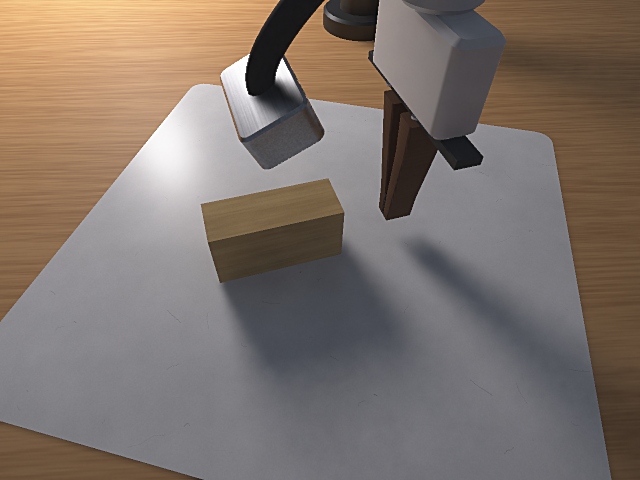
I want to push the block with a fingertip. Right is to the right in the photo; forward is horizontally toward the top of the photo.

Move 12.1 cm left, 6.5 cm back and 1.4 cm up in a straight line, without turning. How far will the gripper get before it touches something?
About 3.7 cm
